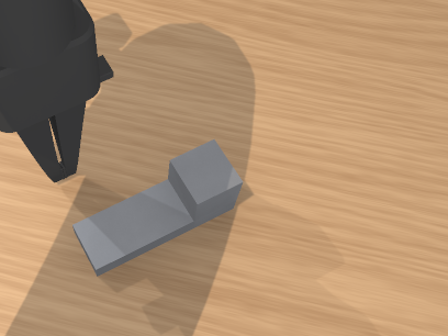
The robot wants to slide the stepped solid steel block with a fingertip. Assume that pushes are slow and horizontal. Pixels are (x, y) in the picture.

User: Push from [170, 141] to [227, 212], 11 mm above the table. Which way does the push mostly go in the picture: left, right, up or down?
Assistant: down

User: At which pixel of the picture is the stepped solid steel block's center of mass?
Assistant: [172, 203]

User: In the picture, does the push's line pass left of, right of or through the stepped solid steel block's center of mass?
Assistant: Right of it

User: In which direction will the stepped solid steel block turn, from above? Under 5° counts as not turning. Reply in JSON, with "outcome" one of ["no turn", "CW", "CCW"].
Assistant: {"outcome": "CW"}
